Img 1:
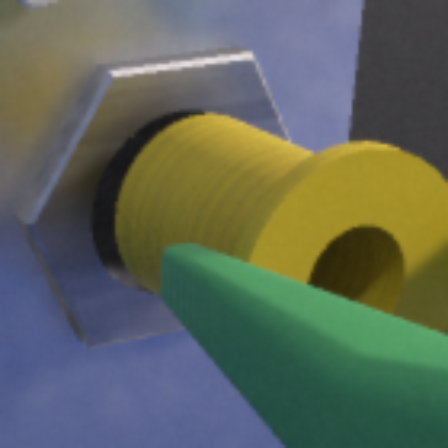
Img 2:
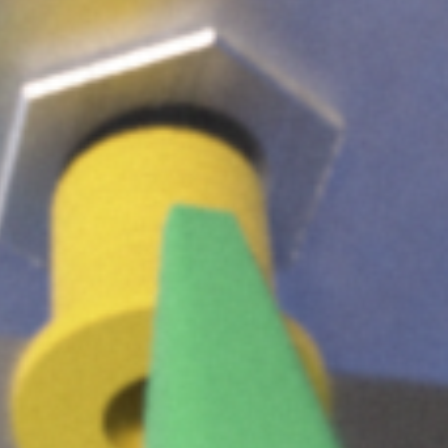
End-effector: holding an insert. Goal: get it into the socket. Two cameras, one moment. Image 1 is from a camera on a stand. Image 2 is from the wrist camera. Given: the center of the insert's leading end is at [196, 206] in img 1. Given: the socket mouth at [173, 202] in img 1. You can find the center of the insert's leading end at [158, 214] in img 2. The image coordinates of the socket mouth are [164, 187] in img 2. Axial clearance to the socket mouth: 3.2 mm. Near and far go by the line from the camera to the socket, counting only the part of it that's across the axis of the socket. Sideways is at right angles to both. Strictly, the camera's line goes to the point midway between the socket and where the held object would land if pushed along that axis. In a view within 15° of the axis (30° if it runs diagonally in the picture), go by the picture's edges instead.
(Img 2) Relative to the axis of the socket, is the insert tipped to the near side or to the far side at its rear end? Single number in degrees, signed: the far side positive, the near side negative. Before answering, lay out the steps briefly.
Leading end at [158, 214]
10 mm back along its center line: [164, 305]
If it were straight, that would be at [171, 306]
The difference has a component of 2.0 px to the near side
At about 10.08 px/mm, that's 2.0 / 10.08 = 0.2 mm
Its rear end leans asin(0.2 / 10) = 1° that way, so its leading end points to the far side
Answer: -1
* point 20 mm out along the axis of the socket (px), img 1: [318, 287]
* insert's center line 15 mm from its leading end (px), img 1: [306, 260]
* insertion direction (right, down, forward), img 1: [-0.46, -0.32, 0.83]
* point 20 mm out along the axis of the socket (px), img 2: [191, 376]
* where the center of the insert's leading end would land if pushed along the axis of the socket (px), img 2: [154, 186]
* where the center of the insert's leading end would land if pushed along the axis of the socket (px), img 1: [174, 193]
